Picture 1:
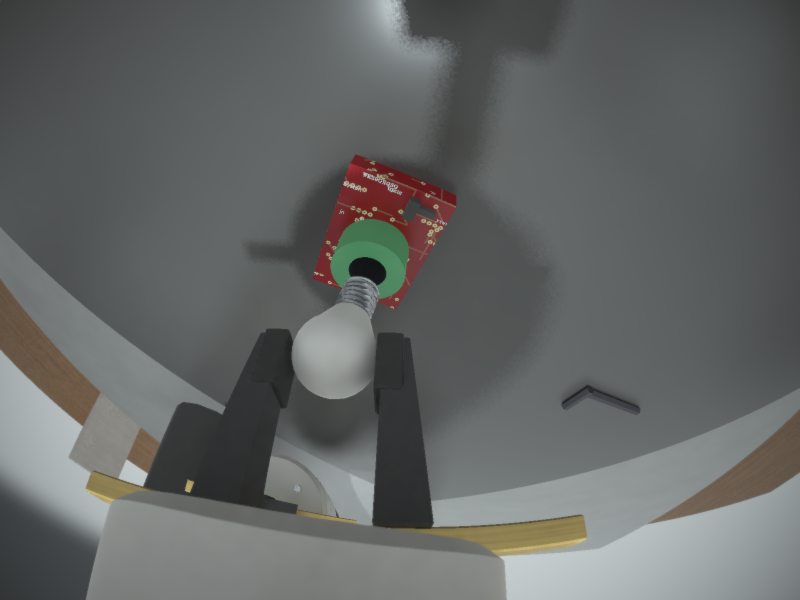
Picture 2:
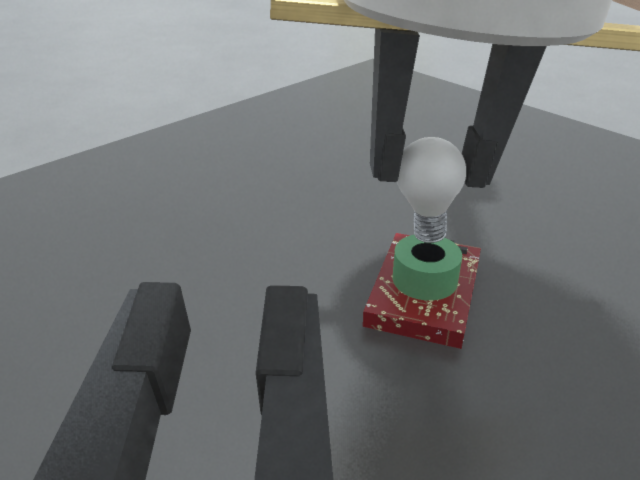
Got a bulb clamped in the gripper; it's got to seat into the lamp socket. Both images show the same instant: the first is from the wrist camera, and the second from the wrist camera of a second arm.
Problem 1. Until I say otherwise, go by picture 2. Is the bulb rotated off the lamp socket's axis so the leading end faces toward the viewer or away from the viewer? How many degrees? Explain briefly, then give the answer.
Leading end at (430, 234)
30 mm back along its center line: (430, 162)
If it were straight, that would be at (439, 161)
The difference has a component of 2.1 px toward the viewer
At about 1.34 px/mm, that's 2.1 / 1.34 = 1.6 mm
Its tail end leans asin(1.6 / 30) = 3° that way, so its leading end points away from the viewer
Answer: 3° away
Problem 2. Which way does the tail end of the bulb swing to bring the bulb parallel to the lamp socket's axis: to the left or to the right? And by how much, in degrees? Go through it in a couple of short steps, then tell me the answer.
Leading end at (430, 234)
30 mm back along its center line: (430, 162)
If it were straight, that would be at (439, 161)
The difference has a component of 8.3 px to the left
At about 2.99 px/mm, that's 8.3 / 2.99 = 2.8 mm
Its tail end leans asin(2.8 / 30) = 5° that way, so its leading end points to the right
Answer: 5° right
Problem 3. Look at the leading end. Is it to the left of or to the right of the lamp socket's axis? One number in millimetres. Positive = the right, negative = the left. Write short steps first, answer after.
Leading end at (430, 234), lamp socket at (428, 252)
Gap along the axis ≈ 8.3 mm
Pushed straight in, it lands at (427, 252)
Its miss has a component of 0.3 px to the left
Scale that way ≈ 2.7 px/mm
Offset = 0.3 / 2.7 = 0.1 mm
Answer: -0.1
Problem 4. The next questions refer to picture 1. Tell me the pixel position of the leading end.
(362, 289)
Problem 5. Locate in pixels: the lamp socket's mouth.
(367, 272)
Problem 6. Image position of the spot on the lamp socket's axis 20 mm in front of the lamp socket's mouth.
(355, 316)
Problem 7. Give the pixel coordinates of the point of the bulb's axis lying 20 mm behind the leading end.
(342, 337)
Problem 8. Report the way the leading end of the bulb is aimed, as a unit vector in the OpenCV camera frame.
[0.23, -0.71, 0.67]
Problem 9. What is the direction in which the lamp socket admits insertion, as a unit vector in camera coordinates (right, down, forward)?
[0.13, -0.71, 0.70]
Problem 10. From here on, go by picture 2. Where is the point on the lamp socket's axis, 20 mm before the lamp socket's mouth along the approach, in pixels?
(433, 207)
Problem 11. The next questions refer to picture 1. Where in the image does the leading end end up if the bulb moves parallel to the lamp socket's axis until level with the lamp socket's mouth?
(367, 272)
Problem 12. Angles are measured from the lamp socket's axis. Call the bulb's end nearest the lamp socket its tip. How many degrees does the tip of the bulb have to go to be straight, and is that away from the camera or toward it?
3°, away from the camera
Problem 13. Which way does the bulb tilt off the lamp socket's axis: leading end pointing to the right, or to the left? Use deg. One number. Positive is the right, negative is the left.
5
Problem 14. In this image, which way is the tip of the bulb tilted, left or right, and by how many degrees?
Right, 5 degrees
